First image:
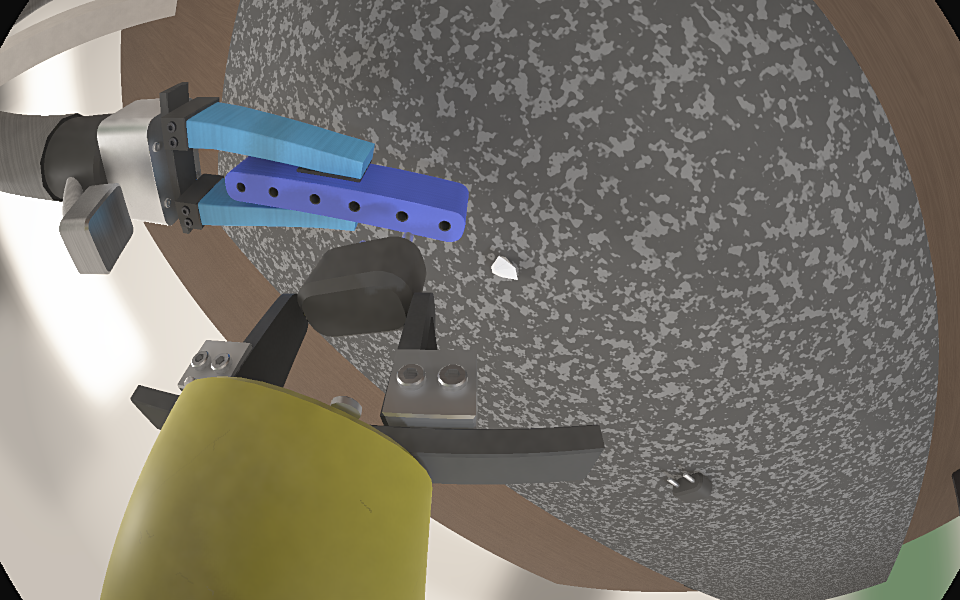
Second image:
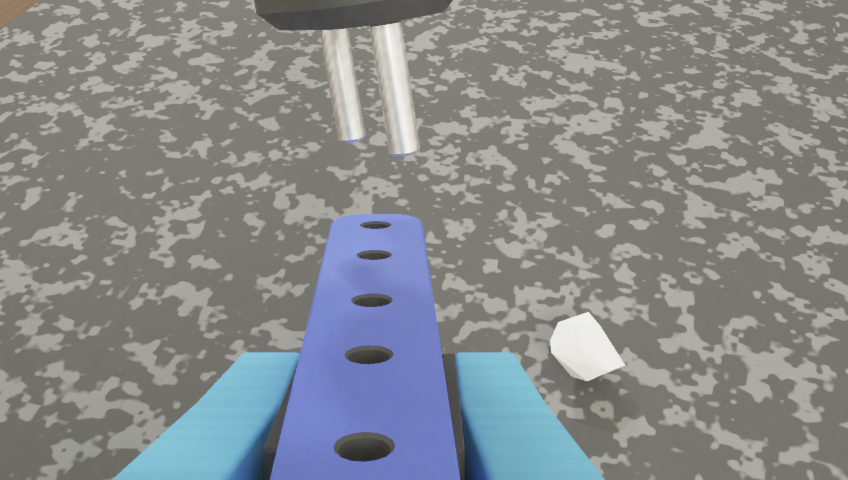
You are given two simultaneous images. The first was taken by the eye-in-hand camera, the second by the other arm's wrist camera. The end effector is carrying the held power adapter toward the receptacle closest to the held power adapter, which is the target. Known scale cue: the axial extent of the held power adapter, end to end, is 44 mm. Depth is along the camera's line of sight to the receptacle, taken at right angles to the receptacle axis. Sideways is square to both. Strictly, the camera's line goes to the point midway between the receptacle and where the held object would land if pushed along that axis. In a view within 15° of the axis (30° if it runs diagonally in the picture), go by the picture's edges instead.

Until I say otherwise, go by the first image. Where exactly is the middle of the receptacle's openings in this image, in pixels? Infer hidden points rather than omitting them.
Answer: (423, 221)

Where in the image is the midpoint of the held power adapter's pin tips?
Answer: (385, 240)

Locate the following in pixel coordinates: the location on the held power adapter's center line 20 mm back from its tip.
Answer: (372, 267)

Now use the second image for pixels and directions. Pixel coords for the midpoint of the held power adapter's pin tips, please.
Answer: (377, 146)

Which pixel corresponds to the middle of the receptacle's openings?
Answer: (374, 238)

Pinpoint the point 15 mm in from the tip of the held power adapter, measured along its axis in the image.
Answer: (361, 45)

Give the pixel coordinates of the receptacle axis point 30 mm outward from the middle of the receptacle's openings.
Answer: (372, 57)

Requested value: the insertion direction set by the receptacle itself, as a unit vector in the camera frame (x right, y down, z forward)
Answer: [0.00, 0.96, 0.26]

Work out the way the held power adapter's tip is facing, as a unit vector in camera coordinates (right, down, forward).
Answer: [0.14, 0.95, 0.29]

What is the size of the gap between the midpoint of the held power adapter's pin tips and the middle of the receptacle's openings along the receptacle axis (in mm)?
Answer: 17.7 mm

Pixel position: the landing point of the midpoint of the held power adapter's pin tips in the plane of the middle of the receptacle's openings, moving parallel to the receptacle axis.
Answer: (378, 259)

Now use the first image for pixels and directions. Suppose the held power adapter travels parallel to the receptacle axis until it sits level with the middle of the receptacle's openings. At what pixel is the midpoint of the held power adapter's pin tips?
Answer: (395, 216)

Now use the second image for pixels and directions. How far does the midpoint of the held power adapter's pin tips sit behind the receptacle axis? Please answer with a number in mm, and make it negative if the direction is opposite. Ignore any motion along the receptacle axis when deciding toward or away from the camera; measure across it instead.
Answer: -12.4

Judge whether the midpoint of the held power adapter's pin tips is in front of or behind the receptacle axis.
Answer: in front

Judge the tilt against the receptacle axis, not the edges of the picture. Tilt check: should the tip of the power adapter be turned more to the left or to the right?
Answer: left

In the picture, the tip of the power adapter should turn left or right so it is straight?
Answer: left

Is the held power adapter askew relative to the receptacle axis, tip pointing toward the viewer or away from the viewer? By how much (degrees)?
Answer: away, 1°

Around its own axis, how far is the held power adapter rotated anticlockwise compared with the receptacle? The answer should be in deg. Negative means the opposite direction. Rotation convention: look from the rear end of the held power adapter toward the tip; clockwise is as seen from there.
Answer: 25

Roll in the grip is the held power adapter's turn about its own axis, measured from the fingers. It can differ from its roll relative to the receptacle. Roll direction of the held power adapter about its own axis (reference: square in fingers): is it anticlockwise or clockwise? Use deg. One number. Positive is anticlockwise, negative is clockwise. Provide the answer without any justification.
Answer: 9
